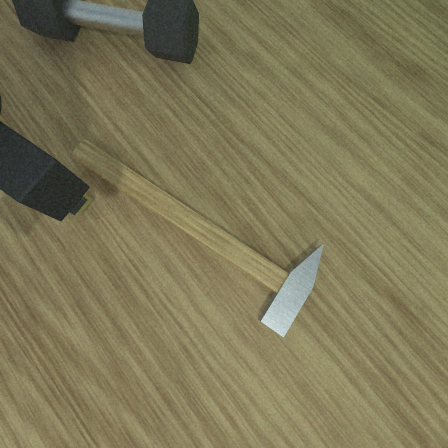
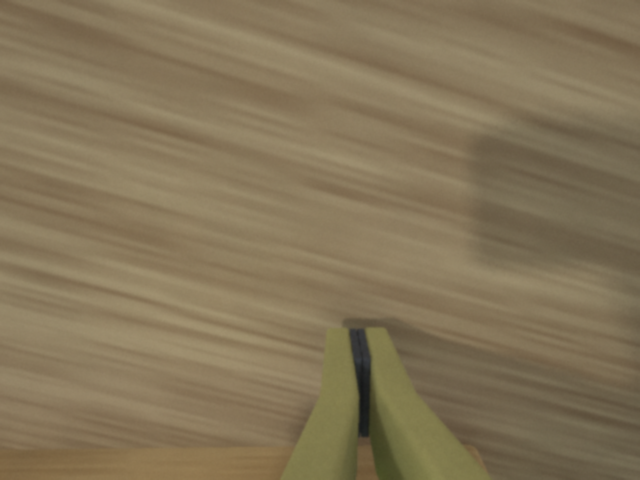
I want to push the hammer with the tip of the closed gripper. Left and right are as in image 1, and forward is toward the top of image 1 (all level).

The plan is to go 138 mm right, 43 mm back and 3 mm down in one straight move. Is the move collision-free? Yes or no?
No
